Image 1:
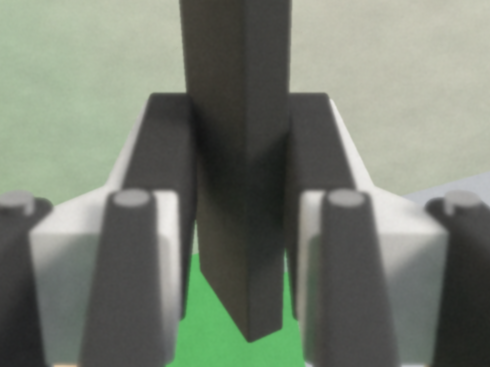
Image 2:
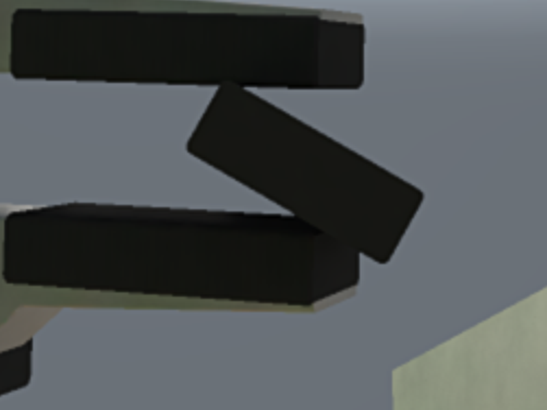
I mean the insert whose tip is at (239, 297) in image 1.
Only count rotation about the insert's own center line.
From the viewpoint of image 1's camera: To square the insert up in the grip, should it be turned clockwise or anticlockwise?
clockwise
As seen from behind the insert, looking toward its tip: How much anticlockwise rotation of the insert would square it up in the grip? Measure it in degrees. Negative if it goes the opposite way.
-28
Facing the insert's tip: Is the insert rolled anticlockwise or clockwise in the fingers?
clockwise
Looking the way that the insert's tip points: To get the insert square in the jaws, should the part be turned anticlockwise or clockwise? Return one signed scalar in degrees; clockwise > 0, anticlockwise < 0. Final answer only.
28
